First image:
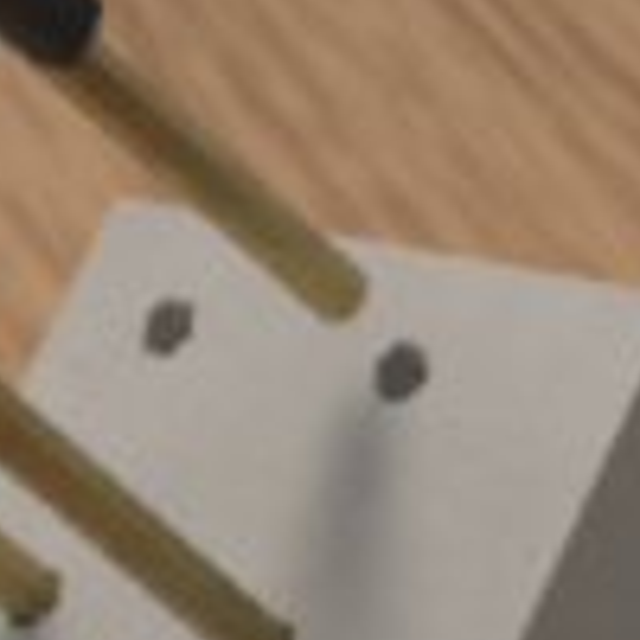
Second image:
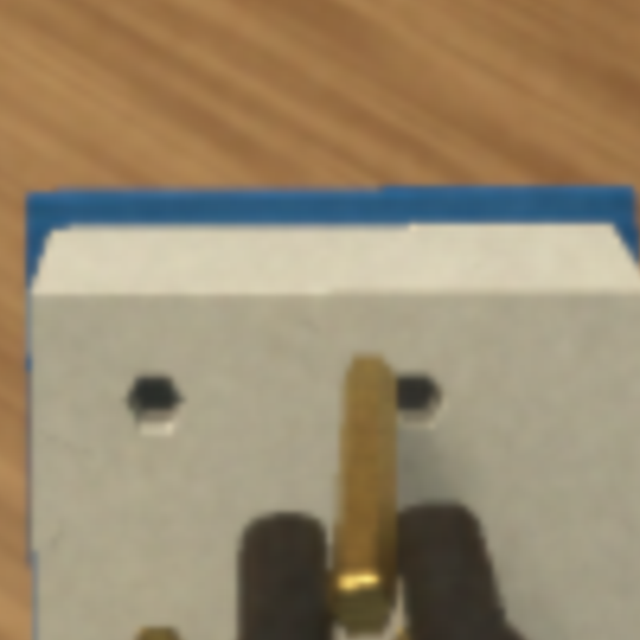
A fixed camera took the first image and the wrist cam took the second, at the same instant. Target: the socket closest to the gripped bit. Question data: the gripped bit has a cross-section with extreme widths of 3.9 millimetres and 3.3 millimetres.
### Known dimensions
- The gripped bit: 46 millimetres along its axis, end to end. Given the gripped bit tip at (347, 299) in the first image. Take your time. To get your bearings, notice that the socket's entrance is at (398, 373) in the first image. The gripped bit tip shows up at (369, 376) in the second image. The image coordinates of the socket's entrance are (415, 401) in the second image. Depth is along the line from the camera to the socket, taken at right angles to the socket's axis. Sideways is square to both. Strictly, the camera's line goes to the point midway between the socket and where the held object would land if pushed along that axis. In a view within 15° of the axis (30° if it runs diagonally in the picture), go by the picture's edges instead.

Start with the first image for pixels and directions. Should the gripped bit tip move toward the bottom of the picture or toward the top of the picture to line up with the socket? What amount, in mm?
1.1 mm down
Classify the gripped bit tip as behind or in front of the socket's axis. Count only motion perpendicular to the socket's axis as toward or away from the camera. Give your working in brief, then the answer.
The first image: leading end at (347, 299), socket at (398, 373)
The second image: leading end at (369, 376), socket at (415, 401)
Let g be the gap along the axis, d the offset away from the first image's camera, and s the offset downward in the first image
s ≈ -1.1 mm
In the first image it looks 5.3 mm out along the axis: 0.72 g + 0.7 d = 5.3
In the second image it looks -2.4 mm out along the axis: 0.28 g - 0.55 d + 0.78 s = -2.4
Solving: g = 3.1 mm, d = 4.4 mm
Answer: Behind
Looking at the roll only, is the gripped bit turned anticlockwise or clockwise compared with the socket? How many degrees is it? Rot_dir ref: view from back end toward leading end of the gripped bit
Hard to tell from this view: somewhere between 9 deg clockwise and 21 deg anticlockwise. I'd look again from closer, or from another side.
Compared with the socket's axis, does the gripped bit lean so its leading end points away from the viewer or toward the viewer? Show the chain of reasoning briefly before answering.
If it were straight, the gripped bit would be seen about 47° from end-on
It's seen about 49° from end-on
Its back end leans 49 - 47 = 2° away from the viewer, so its leading end points toward the viewer
Answer: Toward
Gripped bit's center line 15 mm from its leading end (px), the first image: (202, 173)
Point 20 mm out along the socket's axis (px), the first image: (218, 206)
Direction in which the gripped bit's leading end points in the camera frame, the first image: [0.56, 0.57, 0.60]
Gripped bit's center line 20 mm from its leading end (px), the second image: (367, 461)
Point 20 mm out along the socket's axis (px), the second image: (434, 486)
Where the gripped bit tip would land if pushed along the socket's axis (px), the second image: (367, 364)
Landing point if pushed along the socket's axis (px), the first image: (375, 325)
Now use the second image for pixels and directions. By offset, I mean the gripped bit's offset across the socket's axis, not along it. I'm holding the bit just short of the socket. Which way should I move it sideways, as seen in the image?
Right.
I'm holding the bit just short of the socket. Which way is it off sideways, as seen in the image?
Left.
